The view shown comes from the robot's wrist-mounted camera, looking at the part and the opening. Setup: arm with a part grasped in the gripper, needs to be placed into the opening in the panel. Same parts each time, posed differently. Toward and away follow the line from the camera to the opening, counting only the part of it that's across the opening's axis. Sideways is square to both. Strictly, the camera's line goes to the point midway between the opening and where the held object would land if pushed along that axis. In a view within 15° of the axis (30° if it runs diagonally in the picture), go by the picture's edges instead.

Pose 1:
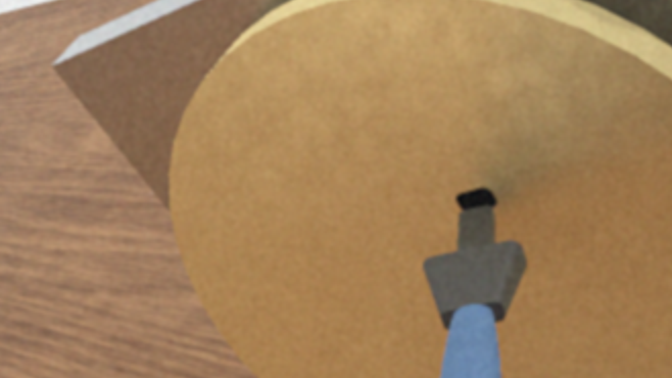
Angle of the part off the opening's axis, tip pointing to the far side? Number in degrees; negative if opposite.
12
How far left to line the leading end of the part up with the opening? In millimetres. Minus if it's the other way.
0.9
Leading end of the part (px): (476, 215)

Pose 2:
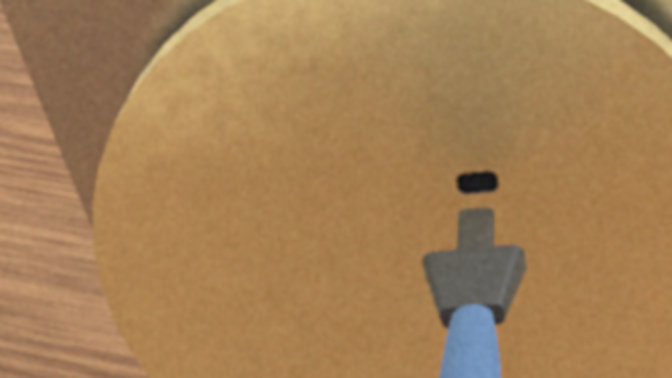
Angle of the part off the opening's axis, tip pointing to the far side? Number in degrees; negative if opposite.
0
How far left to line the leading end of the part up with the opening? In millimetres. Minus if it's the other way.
0.0
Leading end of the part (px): (476, 215)

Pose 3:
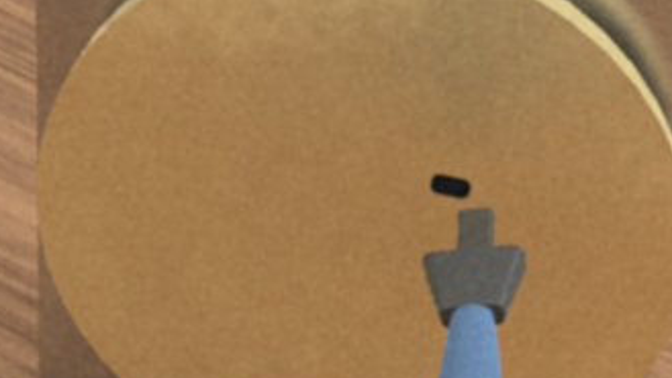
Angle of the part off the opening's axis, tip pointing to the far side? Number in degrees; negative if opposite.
0
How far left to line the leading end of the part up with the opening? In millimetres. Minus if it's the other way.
3.5
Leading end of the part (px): (476, 215)

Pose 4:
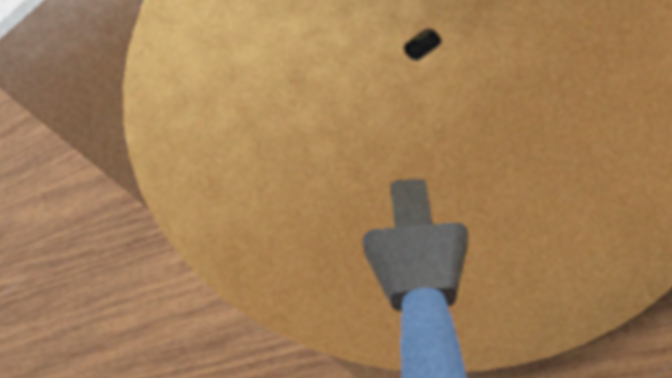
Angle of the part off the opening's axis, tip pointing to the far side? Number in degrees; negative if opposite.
-1
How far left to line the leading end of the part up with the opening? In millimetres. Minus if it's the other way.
-1.7
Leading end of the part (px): (408, 186)
